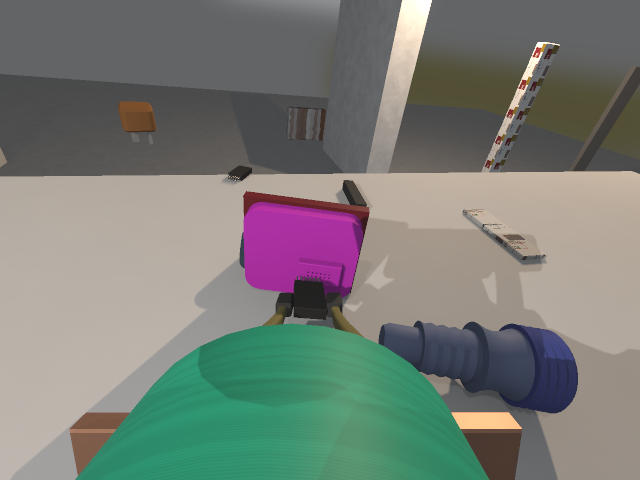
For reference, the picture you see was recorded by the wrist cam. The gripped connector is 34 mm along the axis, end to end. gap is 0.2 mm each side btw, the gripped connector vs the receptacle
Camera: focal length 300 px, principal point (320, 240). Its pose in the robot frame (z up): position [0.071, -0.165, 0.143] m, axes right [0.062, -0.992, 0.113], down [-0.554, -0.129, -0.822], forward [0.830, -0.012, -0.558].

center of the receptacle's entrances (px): (318, 275)
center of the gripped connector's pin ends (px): (307, 279)
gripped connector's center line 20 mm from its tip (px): (309, 297)
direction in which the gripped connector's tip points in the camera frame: [-0.08, -0.37, 0.93]
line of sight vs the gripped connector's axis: 29 deg
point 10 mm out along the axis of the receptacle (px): (317, 287)
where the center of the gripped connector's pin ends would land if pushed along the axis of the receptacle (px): (307, 276)
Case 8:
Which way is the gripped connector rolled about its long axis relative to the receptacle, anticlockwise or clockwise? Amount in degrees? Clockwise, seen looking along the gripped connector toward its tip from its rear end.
clockwise, 2 deg
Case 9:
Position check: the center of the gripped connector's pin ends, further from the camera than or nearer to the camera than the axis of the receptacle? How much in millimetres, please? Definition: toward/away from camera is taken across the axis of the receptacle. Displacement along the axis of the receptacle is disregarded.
further, 1.9 mm
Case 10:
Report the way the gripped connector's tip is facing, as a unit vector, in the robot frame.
[0.97, 0.12, -0.22]
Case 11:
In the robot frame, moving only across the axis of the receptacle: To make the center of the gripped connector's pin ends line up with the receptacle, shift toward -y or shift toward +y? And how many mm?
-y, 6.5 mm
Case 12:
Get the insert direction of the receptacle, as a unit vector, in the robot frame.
[1.00, 0.00, 0.00]
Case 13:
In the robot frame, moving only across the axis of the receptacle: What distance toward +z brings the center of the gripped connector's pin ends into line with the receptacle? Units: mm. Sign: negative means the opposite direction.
1.9
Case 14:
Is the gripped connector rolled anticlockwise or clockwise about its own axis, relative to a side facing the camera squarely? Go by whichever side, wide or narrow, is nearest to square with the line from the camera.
clockwise
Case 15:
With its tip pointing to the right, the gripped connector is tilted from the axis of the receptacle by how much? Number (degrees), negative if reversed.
-7
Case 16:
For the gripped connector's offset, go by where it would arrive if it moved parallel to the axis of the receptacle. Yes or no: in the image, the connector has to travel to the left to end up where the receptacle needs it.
No
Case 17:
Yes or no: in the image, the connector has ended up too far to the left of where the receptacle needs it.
Yes
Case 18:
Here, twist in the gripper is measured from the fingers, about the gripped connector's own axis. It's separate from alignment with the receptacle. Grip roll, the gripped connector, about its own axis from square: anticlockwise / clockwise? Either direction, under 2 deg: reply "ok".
clockwise
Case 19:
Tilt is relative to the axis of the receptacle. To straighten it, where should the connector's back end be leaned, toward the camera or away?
It should be leaned away from the camera.
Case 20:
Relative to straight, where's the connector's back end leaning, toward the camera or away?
It's leaning toward the camera.
